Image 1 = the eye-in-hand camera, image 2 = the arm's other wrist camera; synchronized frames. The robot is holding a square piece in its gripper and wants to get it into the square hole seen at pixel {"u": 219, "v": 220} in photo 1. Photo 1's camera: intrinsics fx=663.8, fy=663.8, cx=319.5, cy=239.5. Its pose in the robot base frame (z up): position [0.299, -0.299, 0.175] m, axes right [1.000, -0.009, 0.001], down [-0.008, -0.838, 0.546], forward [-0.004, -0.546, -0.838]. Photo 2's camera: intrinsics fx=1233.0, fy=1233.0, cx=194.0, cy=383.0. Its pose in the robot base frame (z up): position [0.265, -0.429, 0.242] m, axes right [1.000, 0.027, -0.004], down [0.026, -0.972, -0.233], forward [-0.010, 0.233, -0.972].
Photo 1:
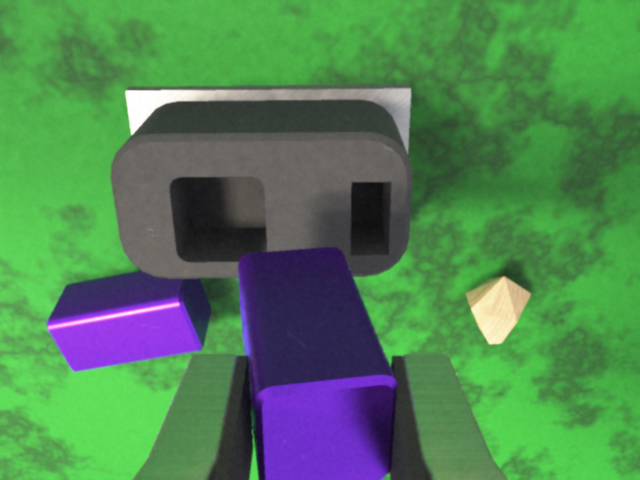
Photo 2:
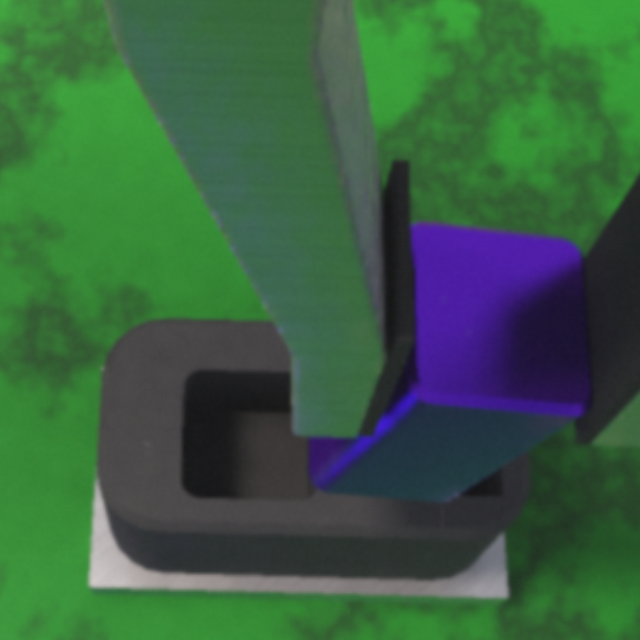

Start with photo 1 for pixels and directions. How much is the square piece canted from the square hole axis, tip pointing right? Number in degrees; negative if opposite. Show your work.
Tip at x=291, y=293
30 mm back along its center line: x=312, y=378
If it were straight, that would be at x=285, y=375
The difference has a component of 27.4 px right
At about 5.39 px/mm, that's 27.4 / 5.39 = 5.1 mm
Its rear end leans asin(5.1 / 30) = 10° that way, so its tip points left
Answer: -10

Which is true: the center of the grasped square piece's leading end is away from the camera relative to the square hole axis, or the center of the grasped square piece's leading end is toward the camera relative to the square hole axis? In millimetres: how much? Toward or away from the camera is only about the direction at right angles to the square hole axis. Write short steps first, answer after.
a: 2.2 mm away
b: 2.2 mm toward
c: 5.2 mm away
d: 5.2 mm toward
Photo 1: tip at x=291, y=293, square hole at x=219, y=220
Photo 2: tip at x=382, y=425, square hole at x=249, y=433
Let g be the gap along the axis, d the offset away from photo 1's camera, and s the offset to the right in photo 1
s ≈ 20.3 mm
In photo 1 it looks 10.3 mm out along the axis: 0.43 g + 0.9 d - 0.13 s = 10.3
In photo 2 it looks 3.9 mm out along the axis: 0.32 g - 0.94 d - 0.11 s = 3.9
Solving: g = 25.5 mm, d = 2.2 mm
Answer: a

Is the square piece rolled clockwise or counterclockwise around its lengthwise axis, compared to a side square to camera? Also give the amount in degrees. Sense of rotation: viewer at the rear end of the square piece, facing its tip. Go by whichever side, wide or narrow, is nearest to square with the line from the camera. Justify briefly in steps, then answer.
Across its tip, its midline runs from x=244, y=297 to x=337, y=289
Square to the camera, that would run from x=246, y=304 to x=337, y=281
So it's rolled about 11° clockwise
Answer: clockwise, 11°

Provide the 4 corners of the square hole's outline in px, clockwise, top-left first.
x=167, y=177, x=263, y=176, x=267, y=261, x=177, y=262

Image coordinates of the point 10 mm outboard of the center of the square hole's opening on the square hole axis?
x=213, y=237

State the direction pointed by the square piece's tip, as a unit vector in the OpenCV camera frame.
[-0.17, -0.45, 0.88]

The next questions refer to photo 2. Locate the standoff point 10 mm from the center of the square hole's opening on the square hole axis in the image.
x=252, y=414

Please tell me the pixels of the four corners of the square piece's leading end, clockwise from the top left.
x=315, y=354, x=445, y=367, x=449, y=497, x=314, y=486

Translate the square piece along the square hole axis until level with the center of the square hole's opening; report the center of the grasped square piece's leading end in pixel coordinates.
x=361, y=473

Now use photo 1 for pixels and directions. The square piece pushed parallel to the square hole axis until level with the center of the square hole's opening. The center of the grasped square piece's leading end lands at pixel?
x=295, y=243

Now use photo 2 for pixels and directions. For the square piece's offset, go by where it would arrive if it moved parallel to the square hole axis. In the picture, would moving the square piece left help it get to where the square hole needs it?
Yes

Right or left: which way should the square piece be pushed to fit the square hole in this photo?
It should be pushed to the left.
